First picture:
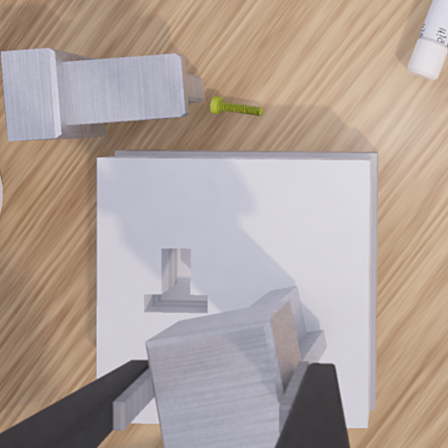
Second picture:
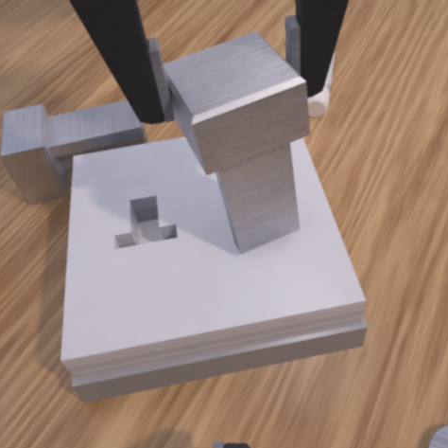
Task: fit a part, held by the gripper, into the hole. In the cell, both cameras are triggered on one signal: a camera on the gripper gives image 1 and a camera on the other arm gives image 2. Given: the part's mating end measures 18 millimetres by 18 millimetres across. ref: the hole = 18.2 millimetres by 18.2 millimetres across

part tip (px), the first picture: (290, 319)
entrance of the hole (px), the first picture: (175, 280)
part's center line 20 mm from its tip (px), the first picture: (267, 344)
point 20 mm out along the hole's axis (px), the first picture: (141, 304)
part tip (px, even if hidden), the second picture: (258, 223)
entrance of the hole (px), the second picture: (144, 219)
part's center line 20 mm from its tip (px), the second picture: (247, 171)
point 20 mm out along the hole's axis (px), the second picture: (127, 171)
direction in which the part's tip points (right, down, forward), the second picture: [0.15, 0.66, 0.74]
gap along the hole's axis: 0.9 mm
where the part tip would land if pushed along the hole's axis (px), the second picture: (258, 225)
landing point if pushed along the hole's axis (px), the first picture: (291, 318)

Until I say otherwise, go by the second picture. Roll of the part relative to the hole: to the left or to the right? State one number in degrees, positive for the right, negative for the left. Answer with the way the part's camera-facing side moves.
12

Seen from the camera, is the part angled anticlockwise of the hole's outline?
Yes

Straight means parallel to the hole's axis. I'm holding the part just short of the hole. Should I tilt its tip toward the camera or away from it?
Away from the camera.

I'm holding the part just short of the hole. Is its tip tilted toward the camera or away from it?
Toward the camera.

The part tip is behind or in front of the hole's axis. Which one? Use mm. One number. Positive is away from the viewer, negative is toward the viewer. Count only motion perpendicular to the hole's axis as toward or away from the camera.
-11.6

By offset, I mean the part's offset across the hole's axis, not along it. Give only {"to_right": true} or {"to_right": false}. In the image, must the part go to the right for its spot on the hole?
{"to_right": false}

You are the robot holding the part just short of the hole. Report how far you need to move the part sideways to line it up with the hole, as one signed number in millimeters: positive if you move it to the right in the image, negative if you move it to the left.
-32.2 mm

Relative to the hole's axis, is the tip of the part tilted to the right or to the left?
right

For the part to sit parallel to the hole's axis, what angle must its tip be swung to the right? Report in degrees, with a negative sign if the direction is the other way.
-4

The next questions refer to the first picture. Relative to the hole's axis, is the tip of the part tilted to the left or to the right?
right
